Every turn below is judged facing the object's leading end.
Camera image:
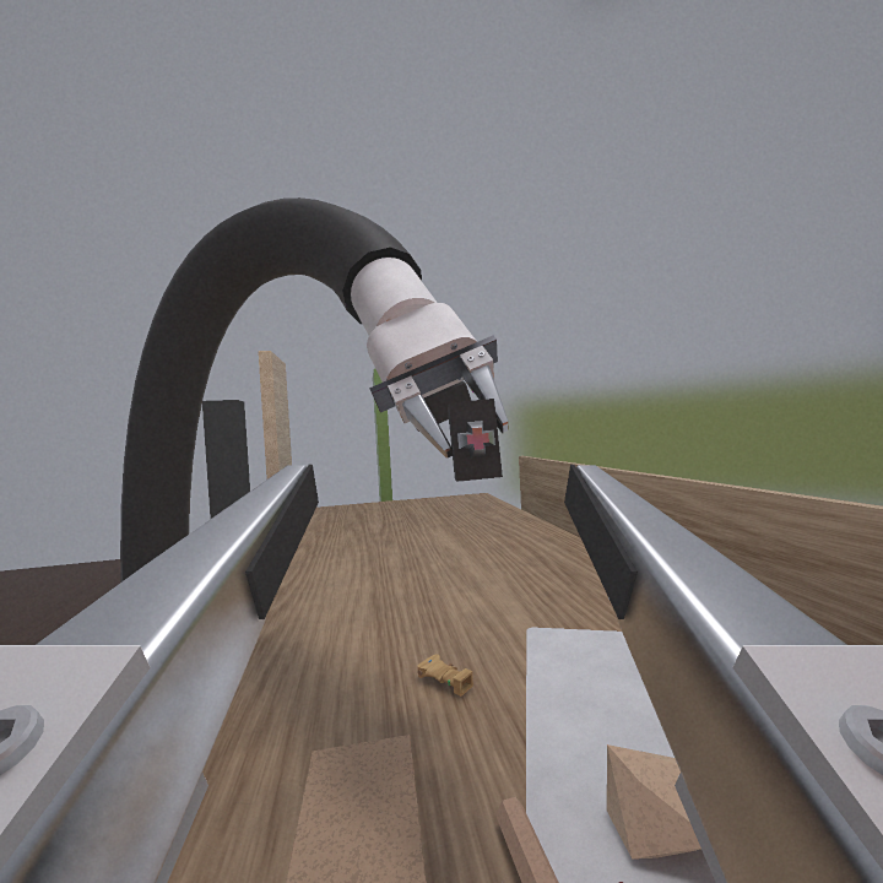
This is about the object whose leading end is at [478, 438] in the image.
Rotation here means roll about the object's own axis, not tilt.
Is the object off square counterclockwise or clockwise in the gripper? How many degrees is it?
clockwise, 19°
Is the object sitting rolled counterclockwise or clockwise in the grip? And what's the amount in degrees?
clockwise, 19°
